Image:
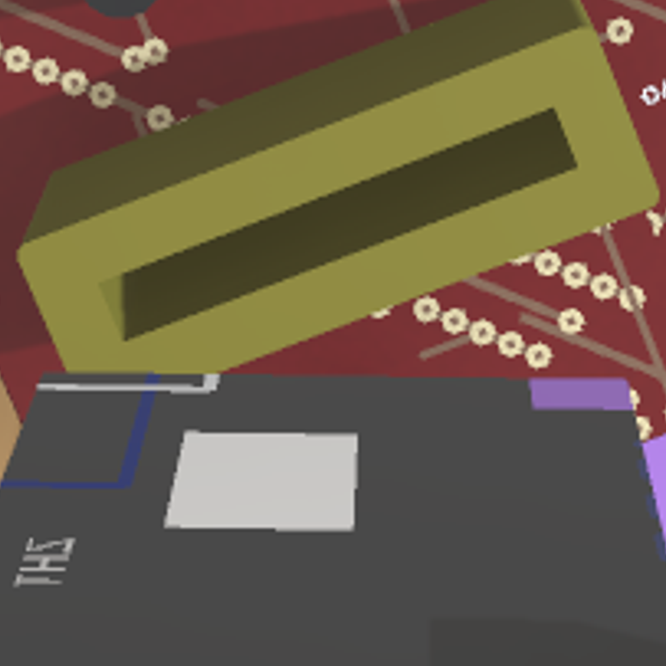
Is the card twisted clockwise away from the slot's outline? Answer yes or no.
Yes
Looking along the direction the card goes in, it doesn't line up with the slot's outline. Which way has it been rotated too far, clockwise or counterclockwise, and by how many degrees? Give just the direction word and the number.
clockwise 22
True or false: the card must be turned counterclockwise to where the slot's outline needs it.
True
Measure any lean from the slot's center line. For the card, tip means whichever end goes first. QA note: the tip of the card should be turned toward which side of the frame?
Left
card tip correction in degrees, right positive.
-2
